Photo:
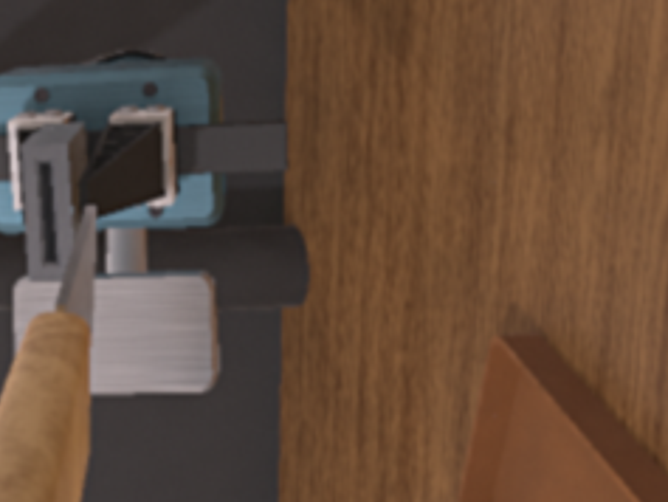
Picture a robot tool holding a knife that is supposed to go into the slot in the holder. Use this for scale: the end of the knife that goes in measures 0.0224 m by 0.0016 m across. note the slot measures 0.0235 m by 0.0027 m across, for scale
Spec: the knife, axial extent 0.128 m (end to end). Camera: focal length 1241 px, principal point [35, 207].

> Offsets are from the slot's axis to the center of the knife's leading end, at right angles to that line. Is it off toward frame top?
Yes

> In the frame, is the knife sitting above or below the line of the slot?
Above

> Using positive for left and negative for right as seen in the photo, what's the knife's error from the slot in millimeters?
-15 mm

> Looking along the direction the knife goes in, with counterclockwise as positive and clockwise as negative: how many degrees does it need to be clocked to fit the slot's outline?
5°

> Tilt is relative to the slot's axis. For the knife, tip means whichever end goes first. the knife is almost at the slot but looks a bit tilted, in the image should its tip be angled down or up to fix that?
its tip should be angled down.

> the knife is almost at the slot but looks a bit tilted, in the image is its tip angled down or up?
its tip is angled up.
